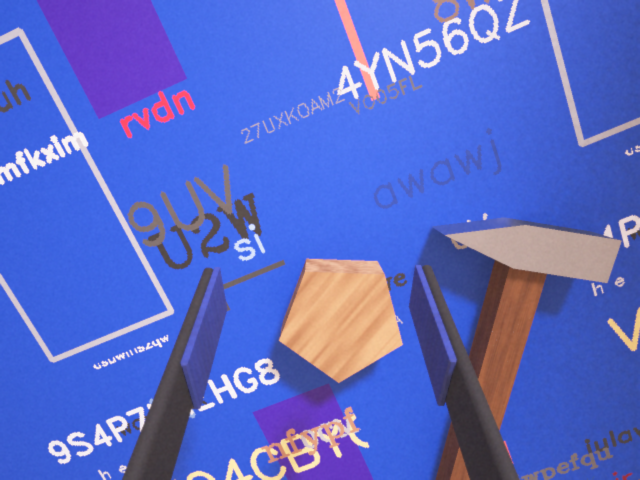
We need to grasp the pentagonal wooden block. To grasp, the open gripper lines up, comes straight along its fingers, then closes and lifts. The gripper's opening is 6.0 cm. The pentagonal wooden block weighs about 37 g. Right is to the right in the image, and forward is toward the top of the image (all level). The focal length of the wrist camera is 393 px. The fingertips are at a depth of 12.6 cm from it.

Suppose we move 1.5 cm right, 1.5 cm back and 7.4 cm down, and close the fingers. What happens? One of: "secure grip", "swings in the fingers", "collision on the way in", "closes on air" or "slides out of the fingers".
secure grip
